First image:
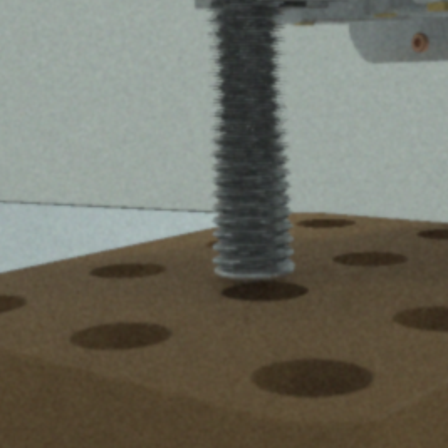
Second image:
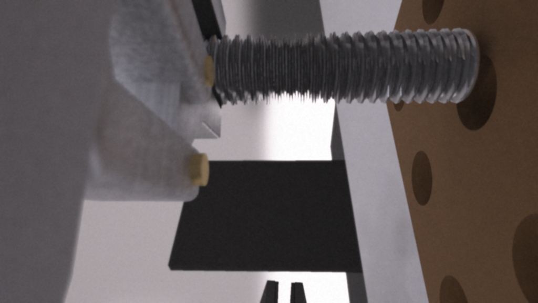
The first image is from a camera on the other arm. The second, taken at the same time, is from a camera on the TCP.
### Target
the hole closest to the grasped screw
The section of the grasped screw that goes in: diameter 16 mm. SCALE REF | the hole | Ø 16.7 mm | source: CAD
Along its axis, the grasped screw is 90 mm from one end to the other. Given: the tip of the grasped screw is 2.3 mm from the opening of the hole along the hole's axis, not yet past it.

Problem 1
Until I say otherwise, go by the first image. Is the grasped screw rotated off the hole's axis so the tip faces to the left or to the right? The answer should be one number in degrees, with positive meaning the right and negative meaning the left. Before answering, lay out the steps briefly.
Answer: Tip at (254, 273)
50 mm back along its center line: (245, 17)
If it were straight, that would be at (245, 17)
The difference has a component of 0.0 px to the left
At about 5.14 px/mm, that's 0.0 / 5.14 = 0.0 mm
Its rear end leans asin(0.0 / 50) = 0° that way
So: 0
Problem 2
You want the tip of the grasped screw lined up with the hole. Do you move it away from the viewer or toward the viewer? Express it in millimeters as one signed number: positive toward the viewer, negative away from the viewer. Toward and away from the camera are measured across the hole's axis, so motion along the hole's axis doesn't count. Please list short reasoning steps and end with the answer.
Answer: The first image: tip at (254, 273), hole at (264, 291)
The second image: tip at (462, 66), hole at (474, 92)
Let g be the gap along the axis, d the offset away from the first image's camera, and s the offset to the right in the first image
s ≈ -2.0 mm
In the first image it looks 3.5 mm out along the axis: 0.98 g + 0.22 d = 3.5
In the second image it looks -5.6 mm across the axis (down is positive): -0.99 d + 0.14 s = -5.6
Solving: g = 2.4 mm, d = 5.4 mm
So: 5.4
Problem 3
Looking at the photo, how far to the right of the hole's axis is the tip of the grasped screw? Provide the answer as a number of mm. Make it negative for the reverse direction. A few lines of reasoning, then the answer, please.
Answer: Tip at (254, 273), hole at (264, 291)
Gap along the axis ≈ 2.3 mm
Pushed straight in, it lands at (254, 285)
Its miss has a component of 10.2 px to the left
Scale that way ≈ 5.21 px/mm
Offset = 10.2 / 5.21 = 2.0 mm
So: -2.0
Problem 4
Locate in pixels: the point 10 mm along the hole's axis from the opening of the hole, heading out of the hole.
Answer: (263, 238)
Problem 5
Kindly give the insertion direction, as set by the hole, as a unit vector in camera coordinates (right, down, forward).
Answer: [0.03, 1.00, 0.01]
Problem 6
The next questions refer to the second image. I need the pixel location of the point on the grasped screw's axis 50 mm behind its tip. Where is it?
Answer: (233, 70)
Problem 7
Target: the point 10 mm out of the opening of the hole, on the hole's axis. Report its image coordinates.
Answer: (427, 92)
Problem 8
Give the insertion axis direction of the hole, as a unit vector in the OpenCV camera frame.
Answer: [1.00, -0.01, -0.05]
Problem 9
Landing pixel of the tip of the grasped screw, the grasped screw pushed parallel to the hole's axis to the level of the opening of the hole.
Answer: (473, 66)
